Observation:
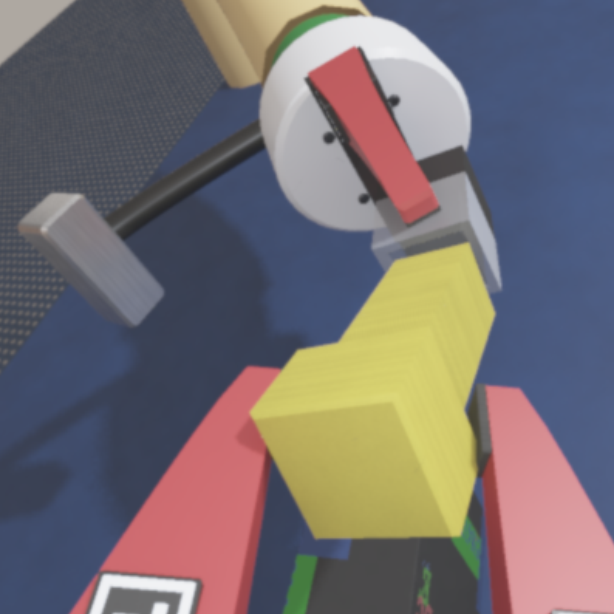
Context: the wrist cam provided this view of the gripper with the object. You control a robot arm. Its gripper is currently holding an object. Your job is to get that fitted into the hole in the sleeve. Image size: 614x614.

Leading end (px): [444, 286]
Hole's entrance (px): [437, 270]
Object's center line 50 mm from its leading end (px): [394, 387]
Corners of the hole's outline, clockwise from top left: [387, 254], [461, 232], [486, 285], [416, 304]
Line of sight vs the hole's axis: 43°
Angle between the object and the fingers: 24°
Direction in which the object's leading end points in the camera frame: [0.35, -0.41, 0.84]
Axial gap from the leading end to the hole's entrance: 11 mm
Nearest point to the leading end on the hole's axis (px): [438, 295]
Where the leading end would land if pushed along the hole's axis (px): [443, 261]
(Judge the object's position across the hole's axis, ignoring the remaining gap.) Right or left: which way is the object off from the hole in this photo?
It's off to the right.
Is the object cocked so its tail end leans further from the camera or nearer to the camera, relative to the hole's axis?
Nearer
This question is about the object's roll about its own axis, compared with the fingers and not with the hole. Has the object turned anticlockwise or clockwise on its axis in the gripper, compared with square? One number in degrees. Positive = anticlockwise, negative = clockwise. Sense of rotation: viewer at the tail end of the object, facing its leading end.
28
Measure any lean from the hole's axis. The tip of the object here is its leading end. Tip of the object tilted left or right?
Right
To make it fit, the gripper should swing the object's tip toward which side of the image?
Left
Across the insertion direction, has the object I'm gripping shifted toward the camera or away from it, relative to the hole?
It has shifted toward the camera.
